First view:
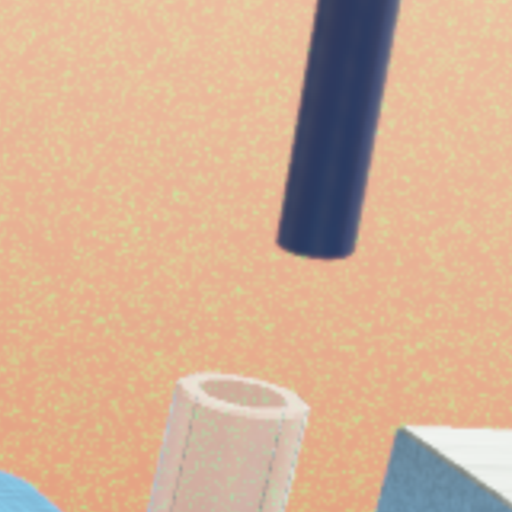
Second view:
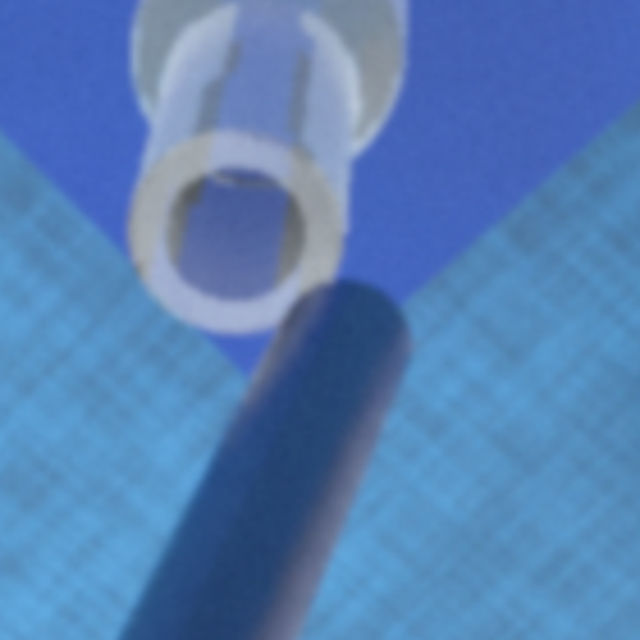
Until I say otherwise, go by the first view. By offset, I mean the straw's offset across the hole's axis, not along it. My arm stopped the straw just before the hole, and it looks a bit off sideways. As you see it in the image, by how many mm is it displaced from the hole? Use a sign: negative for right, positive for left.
-3.7 mm

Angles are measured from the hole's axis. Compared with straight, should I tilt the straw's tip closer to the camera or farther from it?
Closer to the camera.

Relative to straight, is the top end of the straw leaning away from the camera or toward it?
It leans 6 degrees toward the camera.

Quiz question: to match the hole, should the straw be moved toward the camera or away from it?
Toward it

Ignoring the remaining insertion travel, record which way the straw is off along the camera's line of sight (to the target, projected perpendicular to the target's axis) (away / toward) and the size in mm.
Away, 6.8 mm

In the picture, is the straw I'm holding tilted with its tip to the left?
No

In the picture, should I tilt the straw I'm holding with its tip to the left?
Yes
